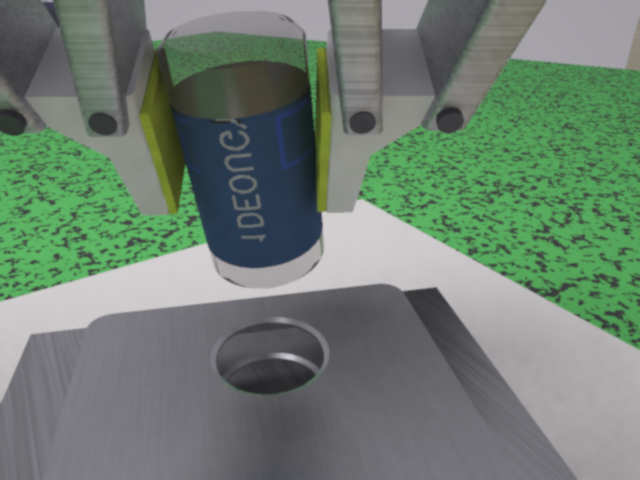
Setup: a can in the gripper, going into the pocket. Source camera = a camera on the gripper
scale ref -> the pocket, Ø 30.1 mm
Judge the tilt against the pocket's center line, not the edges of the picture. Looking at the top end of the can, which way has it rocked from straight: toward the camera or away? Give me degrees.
Toward the camera, 10.1°
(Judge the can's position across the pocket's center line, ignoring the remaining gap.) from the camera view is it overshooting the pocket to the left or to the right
to the right
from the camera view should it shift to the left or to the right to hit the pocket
to the left
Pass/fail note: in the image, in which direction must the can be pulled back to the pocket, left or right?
Left
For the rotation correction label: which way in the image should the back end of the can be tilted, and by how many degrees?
Right, 5.7°
